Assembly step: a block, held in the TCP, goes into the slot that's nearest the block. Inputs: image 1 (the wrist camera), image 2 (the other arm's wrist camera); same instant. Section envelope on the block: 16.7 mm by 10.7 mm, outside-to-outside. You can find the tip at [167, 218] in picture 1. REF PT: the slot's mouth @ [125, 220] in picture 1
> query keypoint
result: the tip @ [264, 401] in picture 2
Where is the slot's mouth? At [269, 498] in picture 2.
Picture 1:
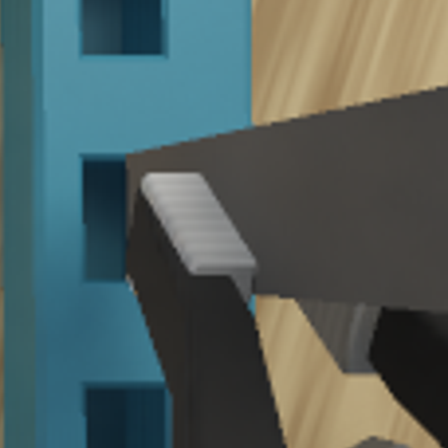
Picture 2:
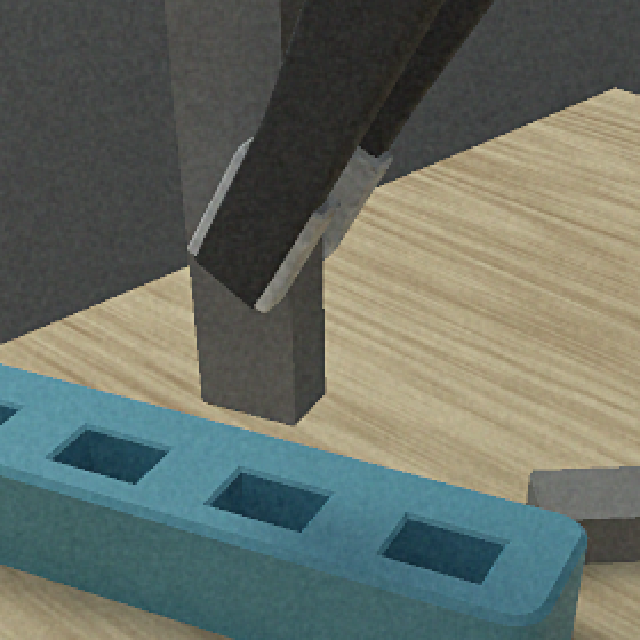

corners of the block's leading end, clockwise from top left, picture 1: [130, 159], [202, 159], [203, 277], [132, 277]
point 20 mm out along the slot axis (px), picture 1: [171, 217]
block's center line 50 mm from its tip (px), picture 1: [337, 209]
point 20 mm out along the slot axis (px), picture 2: [264, 395]
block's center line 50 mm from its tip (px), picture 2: [246, 72]
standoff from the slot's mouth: 19.1 mm
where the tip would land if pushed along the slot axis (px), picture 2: [269, 499]
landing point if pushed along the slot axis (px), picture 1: [124, 221]
